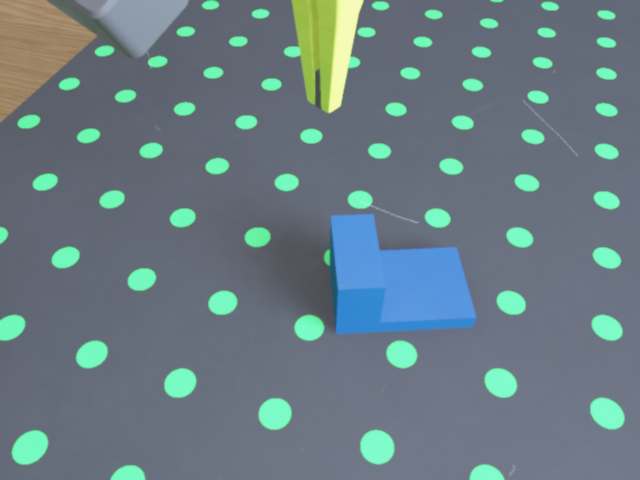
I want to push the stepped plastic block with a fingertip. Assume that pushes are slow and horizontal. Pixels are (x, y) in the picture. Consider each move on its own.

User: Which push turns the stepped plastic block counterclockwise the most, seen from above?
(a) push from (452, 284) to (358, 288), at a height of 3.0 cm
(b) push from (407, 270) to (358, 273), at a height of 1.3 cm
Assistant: (b)
